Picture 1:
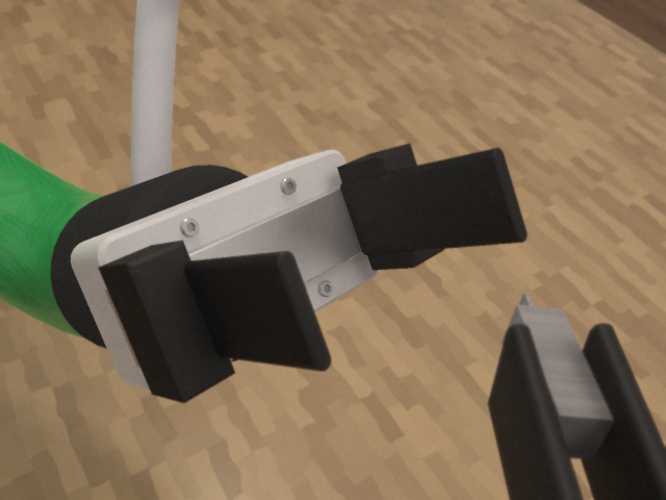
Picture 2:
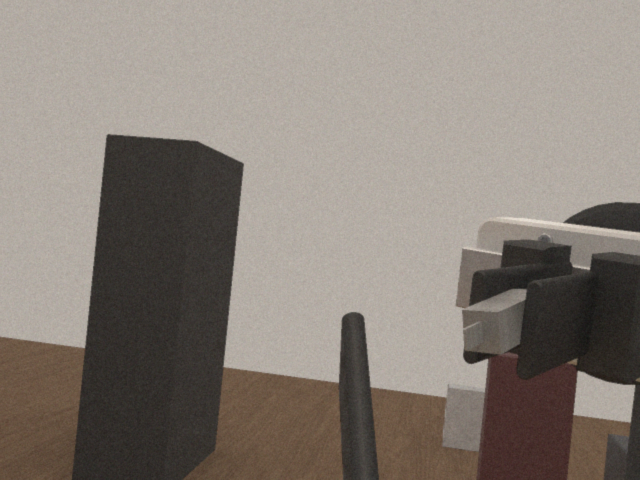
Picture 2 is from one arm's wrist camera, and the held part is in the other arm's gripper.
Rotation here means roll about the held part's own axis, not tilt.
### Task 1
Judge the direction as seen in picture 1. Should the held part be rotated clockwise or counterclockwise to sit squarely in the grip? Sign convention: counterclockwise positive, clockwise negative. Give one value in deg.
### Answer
9

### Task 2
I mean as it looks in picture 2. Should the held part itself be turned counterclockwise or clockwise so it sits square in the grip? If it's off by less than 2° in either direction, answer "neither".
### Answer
clockwise
